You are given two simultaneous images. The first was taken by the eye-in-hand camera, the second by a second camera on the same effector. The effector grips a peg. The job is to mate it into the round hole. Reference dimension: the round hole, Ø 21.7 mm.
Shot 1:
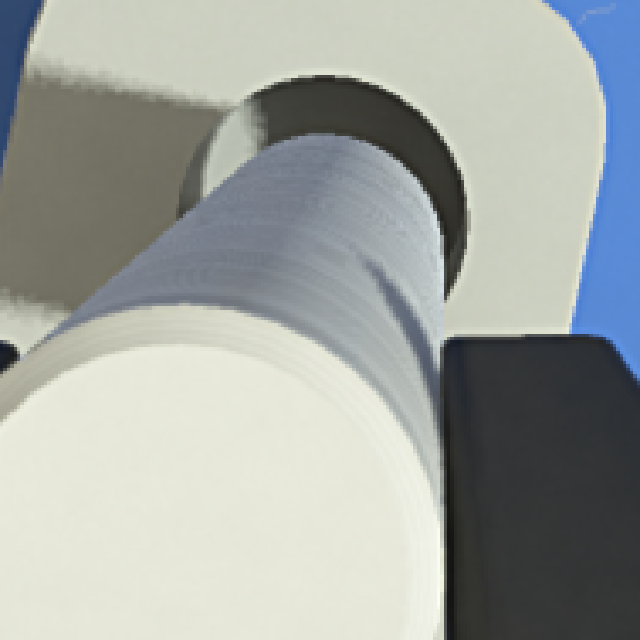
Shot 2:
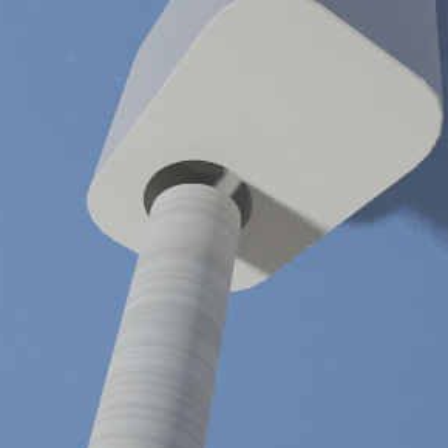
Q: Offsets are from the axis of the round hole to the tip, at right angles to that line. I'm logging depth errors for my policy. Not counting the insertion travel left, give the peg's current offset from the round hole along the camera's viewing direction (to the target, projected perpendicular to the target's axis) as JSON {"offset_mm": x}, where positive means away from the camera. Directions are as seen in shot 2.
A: {"offset_mm": -1.8}
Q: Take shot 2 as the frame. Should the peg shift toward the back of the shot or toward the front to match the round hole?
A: Toward the back
